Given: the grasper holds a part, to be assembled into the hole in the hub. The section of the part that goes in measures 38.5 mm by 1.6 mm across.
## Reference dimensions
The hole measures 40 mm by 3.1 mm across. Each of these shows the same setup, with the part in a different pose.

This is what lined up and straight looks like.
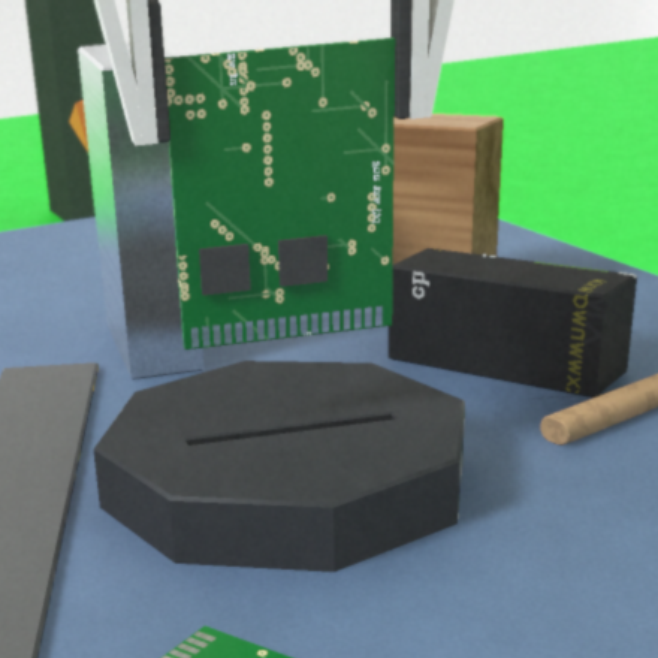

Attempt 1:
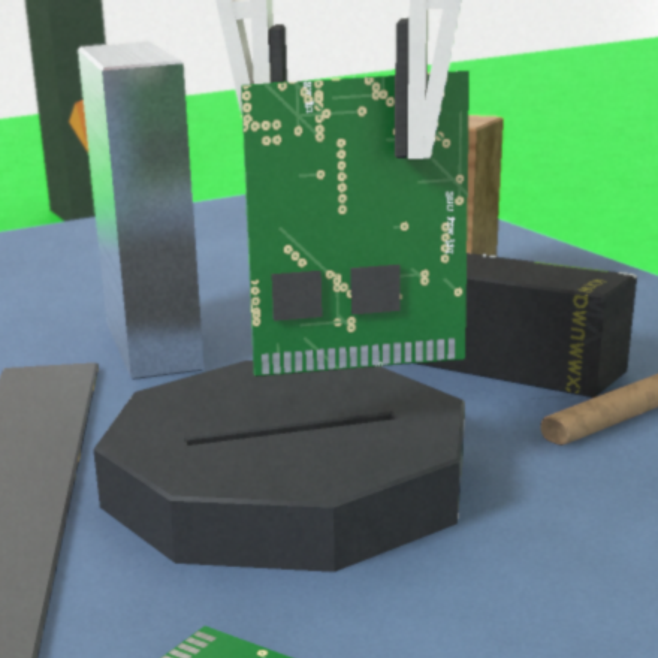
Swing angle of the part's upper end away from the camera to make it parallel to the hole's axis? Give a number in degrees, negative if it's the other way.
-7.1

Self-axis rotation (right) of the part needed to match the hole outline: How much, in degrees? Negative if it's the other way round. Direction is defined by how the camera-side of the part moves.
3.6

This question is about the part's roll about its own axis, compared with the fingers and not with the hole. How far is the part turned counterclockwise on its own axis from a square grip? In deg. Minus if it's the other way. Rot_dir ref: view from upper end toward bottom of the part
18.9

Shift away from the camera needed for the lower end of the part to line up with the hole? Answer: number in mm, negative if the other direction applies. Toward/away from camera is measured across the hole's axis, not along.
2
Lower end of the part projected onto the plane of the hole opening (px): (359, 431)

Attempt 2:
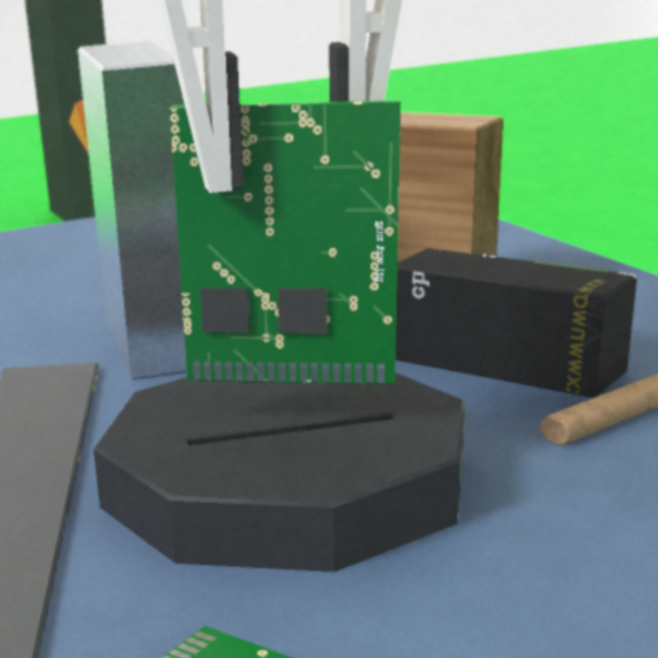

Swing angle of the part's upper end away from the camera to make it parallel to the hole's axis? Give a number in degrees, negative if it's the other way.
0.5

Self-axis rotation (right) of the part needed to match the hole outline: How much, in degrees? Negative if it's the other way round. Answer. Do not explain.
20.7

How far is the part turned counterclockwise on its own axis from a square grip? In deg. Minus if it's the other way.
-20.7

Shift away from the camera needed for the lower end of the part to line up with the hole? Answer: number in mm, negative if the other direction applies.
0
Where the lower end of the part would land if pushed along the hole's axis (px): (291, 427)

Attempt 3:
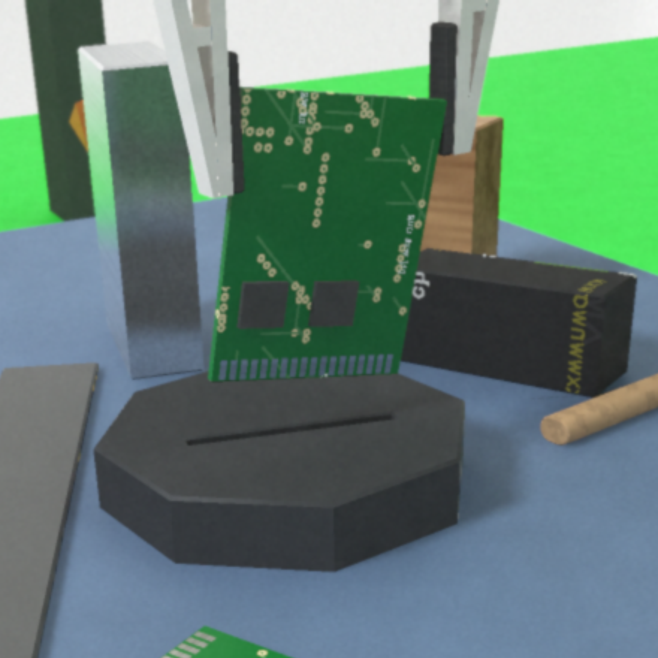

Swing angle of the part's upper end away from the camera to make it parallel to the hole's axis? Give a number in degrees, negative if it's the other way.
-2.4

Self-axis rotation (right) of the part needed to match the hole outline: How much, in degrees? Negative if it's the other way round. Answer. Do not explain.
-13.2

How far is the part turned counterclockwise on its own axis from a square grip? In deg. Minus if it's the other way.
-4.4

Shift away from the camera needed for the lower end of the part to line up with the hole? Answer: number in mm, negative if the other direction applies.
2
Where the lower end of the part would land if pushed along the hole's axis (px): (307, 432)

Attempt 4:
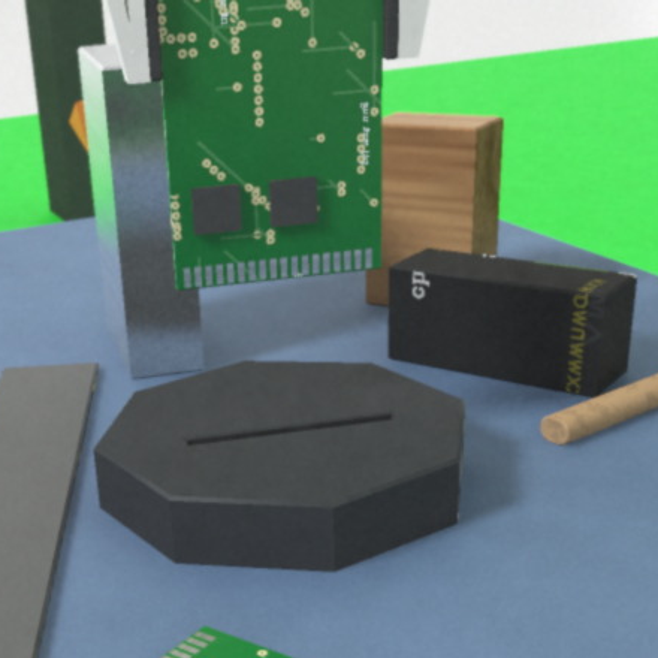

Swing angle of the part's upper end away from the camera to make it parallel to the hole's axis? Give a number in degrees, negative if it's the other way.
-0.7

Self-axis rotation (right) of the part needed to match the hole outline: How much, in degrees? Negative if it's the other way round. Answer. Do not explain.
0.0

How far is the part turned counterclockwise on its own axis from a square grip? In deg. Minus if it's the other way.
0.0

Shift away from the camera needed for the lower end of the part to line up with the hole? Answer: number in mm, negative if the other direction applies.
-8
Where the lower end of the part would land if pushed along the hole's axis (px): (283, 411)

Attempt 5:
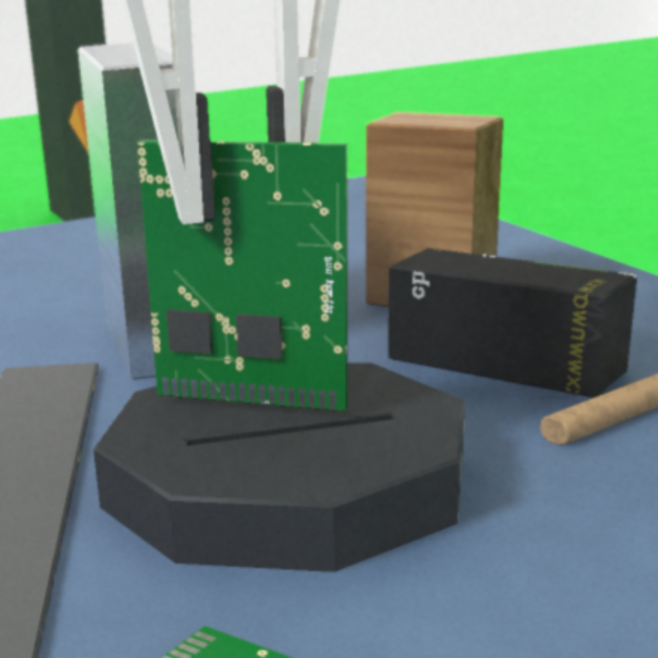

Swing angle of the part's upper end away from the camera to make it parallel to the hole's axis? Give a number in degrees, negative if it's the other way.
0.6

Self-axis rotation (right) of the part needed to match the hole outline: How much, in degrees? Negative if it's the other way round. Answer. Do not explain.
29.9

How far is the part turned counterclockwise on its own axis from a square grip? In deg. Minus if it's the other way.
-29.9

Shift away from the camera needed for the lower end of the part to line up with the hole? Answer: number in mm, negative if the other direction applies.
-10
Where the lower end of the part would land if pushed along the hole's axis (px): (250, 410)
